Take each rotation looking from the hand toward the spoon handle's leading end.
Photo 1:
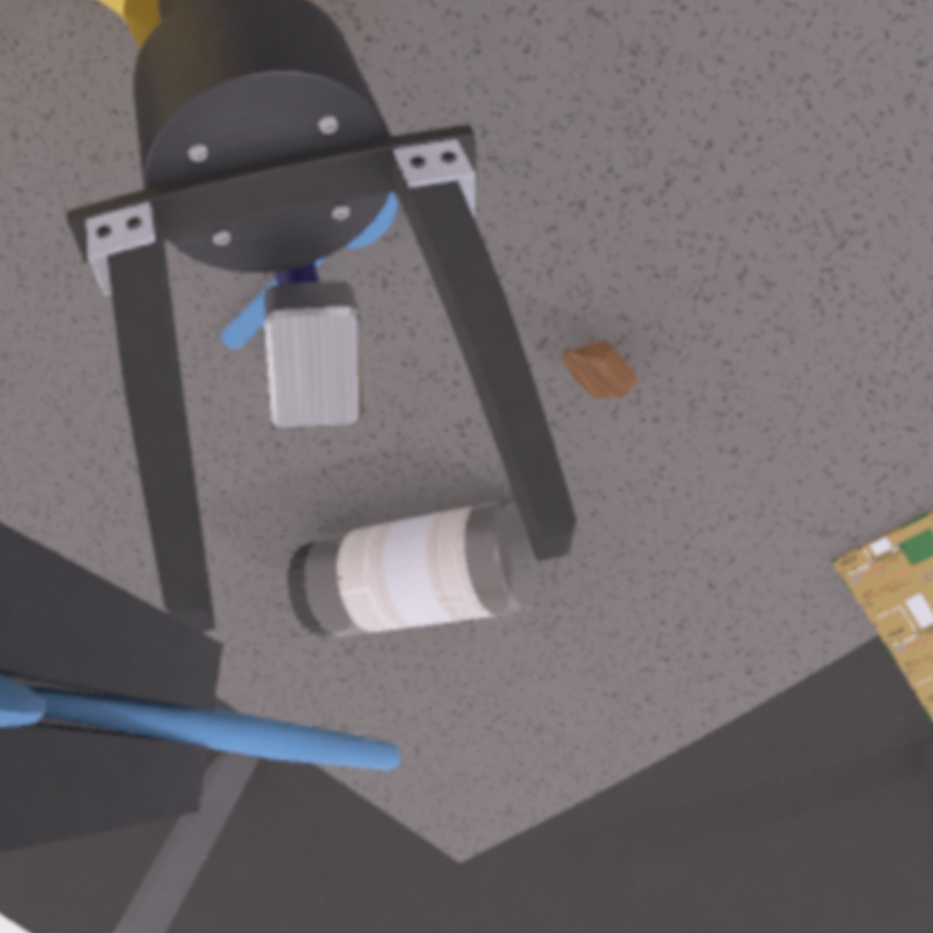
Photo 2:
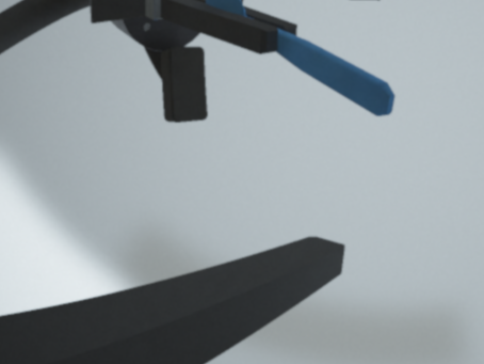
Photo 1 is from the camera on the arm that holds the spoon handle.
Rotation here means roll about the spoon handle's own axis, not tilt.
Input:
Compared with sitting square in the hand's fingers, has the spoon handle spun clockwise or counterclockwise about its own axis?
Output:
clockwise
